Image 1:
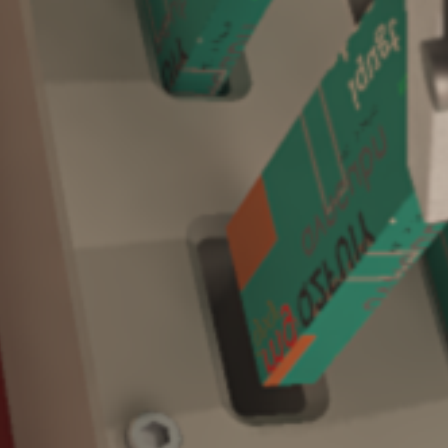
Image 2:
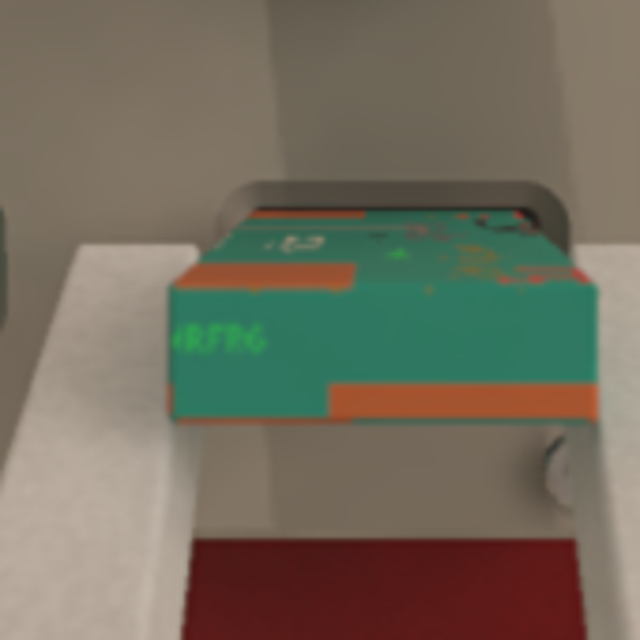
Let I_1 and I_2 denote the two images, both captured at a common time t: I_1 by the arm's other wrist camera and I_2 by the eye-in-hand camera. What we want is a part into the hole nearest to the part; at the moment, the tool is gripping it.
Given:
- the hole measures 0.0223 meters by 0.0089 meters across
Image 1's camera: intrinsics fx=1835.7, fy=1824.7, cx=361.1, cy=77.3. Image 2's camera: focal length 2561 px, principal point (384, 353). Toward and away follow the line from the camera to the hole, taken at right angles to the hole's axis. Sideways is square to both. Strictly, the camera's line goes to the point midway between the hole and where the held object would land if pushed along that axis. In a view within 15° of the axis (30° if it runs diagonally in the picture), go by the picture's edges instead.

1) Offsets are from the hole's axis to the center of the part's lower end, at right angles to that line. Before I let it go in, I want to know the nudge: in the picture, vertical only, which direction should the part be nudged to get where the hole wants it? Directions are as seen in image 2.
Down

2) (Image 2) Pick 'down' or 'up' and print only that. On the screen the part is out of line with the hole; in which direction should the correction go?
down
